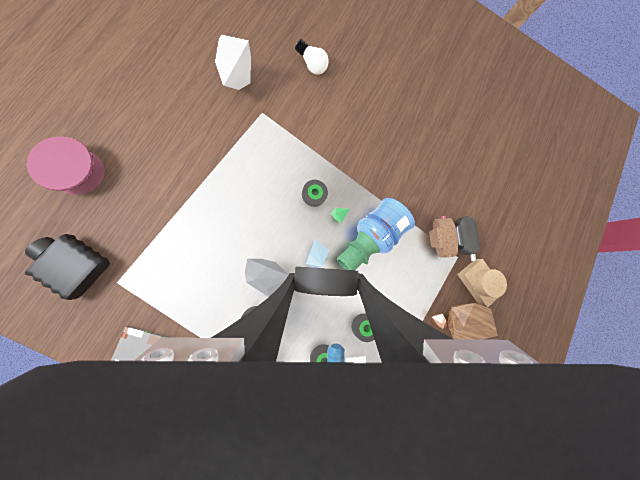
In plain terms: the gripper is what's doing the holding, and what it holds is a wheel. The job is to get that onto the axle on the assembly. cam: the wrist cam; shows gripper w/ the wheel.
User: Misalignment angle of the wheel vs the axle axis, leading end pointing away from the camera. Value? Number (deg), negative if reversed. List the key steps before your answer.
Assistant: If it were straight, the wheel would be seen about 74° from end-on
It's seen about 85° from end-on
Its back end leans 85 - 74 = 11° farther from the camera, so its leading end points closer to the camera
Answer: -11
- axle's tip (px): (336, 346)
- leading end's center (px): (325, 292)
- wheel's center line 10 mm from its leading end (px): (326, 274)
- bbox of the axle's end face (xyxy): [331, 343, 341, 348]
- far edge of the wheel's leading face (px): (325, 289)
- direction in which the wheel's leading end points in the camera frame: [-0.07, 0.99, -0.11]
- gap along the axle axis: 29.4 mm
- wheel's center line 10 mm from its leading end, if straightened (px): (325, 274)
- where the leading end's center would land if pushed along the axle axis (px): (324, 342)
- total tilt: 12 degrees
